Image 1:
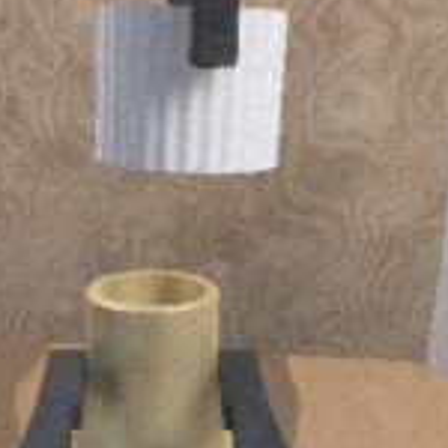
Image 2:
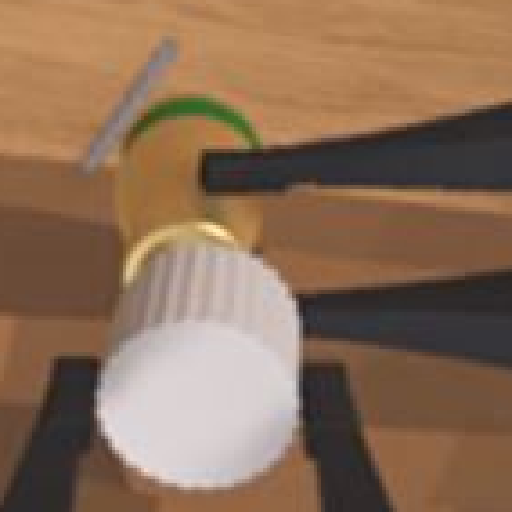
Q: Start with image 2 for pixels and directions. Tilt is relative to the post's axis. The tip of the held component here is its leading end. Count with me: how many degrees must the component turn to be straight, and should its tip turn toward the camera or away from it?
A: 2.0 degrees, toward the camera.
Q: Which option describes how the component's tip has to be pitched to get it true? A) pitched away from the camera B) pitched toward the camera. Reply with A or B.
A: B
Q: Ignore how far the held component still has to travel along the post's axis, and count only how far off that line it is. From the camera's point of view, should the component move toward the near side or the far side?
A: Toward the far side.
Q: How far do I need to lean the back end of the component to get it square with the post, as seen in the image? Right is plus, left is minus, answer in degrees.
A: 3.2°
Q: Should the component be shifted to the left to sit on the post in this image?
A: Yes
